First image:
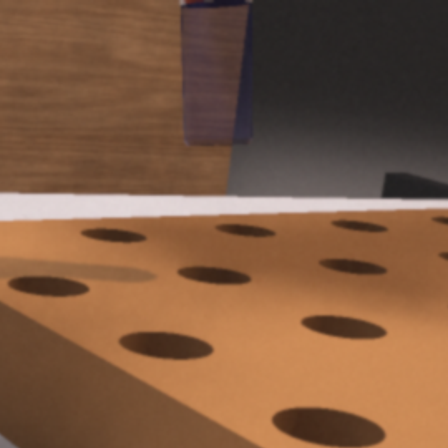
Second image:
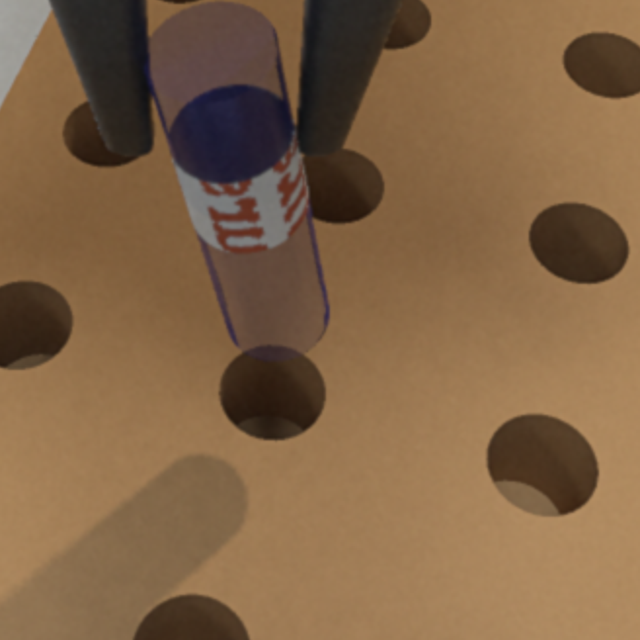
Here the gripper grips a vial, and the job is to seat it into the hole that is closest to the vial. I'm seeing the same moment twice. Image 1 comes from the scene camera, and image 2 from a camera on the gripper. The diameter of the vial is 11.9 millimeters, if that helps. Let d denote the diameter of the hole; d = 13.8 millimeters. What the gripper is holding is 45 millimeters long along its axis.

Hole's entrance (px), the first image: (214, 275)
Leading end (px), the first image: (218, 145)
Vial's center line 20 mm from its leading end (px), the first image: (216, 20)
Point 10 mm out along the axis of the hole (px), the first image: (220, 220)
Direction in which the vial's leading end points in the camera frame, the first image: [0.04, 0.95, 0.30]
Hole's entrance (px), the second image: (272, 391)
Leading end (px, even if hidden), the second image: (278, 319)
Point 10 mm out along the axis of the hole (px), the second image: (275, 352)
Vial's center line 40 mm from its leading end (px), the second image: (219, 88)
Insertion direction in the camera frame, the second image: [0.00, 0.60, 0.80]
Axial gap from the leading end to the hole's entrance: 23.2 mm
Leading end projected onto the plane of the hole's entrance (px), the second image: (272, 414)
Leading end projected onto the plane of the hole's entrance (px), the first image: (203, 277)

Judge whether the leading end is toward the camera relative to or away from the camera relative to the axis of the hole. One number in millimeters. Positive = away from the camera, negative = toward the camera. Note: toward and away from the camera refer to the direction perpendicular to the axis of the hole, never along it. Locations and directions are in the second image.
-3.2

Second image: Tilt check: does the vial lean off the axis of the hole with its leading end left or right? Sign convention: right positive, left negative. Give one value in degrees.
10

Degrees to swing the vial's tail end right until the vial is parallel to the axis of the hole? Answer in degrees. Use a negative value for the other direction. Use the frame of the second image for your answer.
10

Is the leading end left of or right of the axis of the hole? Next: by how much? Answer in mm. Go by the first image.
Left, 2.0 mm

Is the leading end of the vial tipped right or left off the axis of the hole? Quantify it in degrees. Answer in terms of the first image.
Right, 8°
